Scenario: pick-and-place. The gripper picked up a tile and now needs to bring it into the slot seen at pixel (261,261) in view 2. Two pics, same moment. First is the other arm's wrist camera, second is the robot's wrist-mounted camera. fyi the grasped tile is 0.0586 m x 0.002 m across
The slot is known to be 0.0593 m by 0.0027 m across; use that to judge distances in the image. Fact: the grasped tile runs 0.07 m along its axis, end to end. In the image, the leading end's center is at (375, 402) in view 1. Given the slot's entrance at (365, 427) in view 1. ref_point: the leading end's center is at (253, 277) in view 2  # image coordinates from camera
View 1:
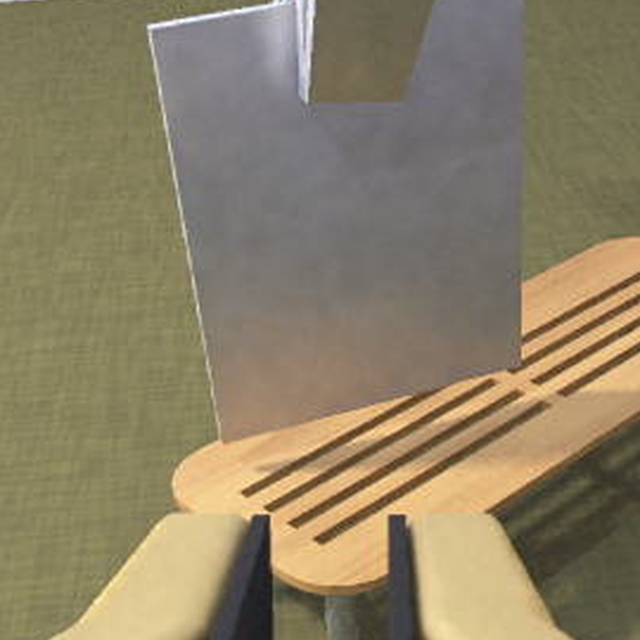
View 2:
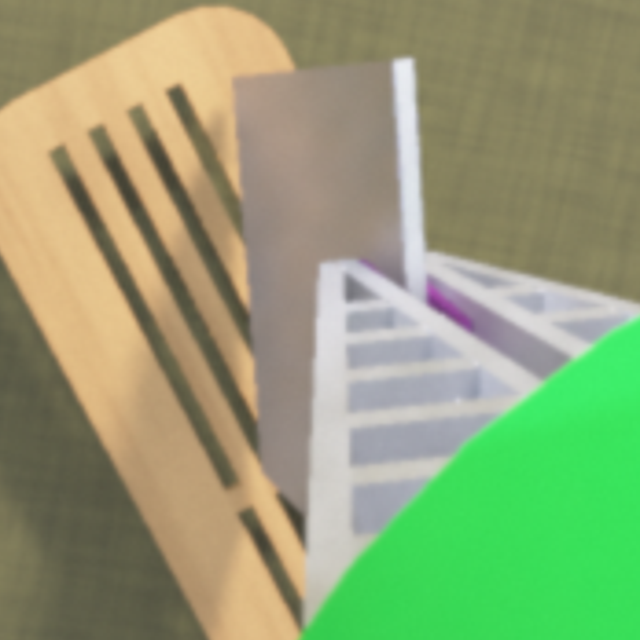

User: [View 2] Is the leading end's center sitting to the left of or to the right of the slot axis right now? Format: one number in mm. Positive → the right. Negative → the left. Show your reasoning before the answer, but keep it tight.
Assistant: Leading end at (253, 277), slot at (261, 261)
Gap along the axis ≈ 6.7 mm
Pushed straight in, it lands at (244, 271)
Its miss has a component of 16.9 px to the left
Scale that way ≈ 6.56 px/mm
Offset = 16.9 / 6.56 = 2.6 mm
Answer: -2.6
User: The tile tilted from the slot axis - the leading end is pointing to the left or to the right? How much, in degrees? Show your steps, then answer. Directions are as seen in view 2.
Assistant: Leading end at (253, 277)
30 mm back along its center line: (310, 304)
If it were straight, that would be at (302, 310)
The difference has a component of 7.8 px to the right
At about 7.84 px/mm, that's 7.8 / 7.84 = 1.0 mm
Its tail end leans asin(1.0 / 30) = 2° that way, so its leading end points to the left
Answer: 2° left
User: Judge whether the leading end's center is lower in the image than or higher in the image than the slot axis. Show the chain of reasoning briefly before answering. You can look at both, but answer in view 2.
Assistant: Leading end at (253, 277), slot at (261, 261)
Gap along the axis ≈ 6.7 mm
Pushed straight in, it lands at (244, 271)
Its miss has a component of 9.2 px toward the bottom of the picture
Scale that way ≈ 6.57 px/mm
Offset = 9.2 / 6.57 = 1.4 mm
Answer: Lower
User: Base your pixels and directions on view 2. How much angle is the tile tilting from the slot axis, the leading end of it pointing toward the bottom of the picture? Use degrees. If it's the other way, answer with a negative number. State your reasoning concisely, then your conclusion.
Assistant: Leading end at (253, 277)
30 mm back along its center line: (310, 304)
If it were straight, that would be at (302, 310)
The difference has a component of 6.0 px toward the top of the picture
At about 7.83 px/mm, that's 6.0 / 7.83 = 0.8 mm
Its tail end leans asin(0.8 / 30) = 2° that way, so its leading end points toward the bottom of the picture
Answer: 2
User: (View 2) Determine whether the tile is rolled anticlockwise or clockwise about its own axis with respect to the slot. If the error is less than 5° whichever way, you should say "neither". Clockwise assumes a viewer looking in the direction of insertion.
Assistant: Clockwise
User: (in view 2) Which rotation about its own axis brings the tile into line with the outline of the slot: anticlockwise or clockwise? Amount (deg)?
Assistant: 23° anticlockwise
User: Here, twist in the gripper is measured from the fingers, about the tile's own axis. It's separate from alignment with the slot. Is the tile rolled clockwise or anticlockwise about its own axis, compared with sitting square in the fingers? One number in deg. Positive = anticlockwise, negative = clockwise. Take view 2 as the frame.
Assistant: 0
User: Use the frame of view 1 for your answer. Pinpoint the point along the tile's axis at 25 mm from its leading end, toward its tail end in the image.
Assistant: (364, 274)
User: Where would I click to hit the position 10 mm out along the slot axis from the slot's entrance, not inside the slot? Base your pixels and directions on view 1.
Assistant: (363, 381)
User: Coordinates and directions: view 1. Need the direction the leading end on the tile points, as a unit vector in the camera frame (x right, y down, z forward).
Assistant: [0.08, 0.80, 0.60]
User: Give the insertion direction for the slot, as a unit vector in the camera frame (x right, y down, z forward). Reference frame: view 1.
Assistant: [0.05, 0.78, 0.62]
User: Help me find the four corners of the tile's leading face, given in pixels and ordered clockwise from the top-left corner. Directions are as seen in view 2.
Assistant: (231, 79), (245, 78), (274, 467), (260, 469)
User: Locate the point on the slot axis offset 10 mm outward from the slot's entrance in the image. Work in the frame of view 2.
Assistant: (275, 270)
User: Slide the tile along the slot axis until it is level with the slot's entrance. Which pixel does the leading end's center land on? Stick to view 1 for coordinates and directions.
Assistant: (376, 433)
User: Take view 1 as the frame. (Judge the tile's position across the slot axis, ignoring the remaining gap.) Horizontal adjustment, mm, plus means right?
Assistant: -2.0 mm
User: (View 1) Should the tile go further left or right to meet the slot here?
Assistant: left
